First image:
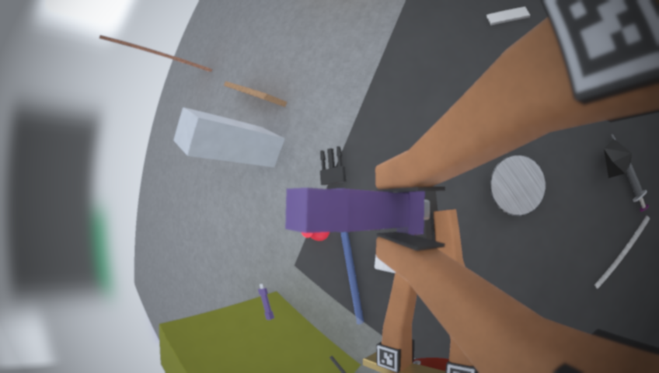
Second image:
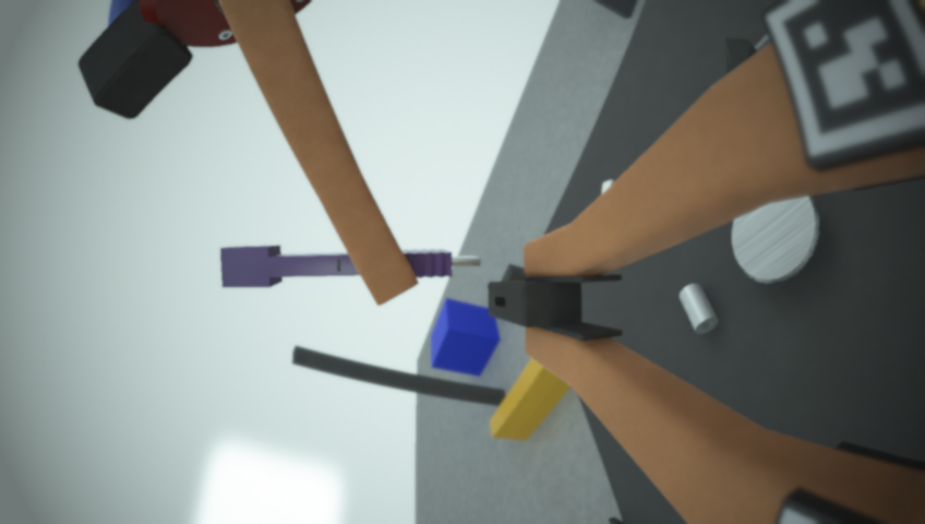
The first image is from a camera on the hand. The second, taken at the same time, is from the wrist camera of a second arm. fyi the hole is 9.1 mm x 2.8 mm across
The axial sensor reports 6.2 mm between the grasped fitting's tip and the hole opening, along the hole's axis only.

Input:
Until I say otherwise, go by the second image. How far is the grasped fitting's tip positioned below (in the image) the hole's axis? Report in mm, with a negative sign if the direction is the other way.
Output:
-11
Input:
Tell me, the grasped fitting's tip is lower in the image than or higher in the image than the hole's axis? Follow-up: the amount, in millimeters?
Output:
11 mm higher
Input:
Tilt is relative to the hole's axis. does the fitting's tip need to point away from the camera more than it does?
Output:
yes
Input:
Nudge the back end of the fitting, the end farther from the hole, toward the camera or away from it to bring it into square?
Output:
Toward the camera
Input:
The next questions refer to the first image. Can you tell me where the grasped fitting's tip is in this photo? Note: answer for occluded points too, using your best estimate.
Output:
(427, 209)
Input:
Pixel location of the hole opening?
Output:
(413, 211)
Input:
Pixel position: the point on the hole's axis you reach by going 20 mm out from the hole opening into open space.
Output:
(389, 213)
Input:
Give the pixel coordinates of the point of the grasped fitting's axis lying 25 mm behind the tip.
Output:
(395, 210)
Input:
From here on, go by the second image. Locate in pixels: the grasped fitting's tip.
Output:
(477, 261)
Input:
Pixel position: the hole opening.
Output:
(500, 301)
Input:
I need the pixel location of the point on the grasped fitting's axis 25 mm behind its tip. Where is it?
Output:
(382, 262)
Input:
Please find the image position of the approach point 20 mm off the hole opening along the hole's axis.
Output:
(426, 304)
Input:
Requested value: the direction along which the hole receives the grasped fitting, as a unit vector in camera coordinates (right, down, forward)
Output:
[0.97, -0.02, 0.23]
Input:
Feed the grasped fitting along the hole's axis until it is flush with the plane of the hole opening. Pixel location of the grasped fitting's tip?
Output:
(499, 260)
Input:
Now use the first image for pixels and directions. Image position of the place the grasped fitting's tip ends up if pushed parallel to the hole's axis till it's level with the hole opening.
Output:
(433, 209)
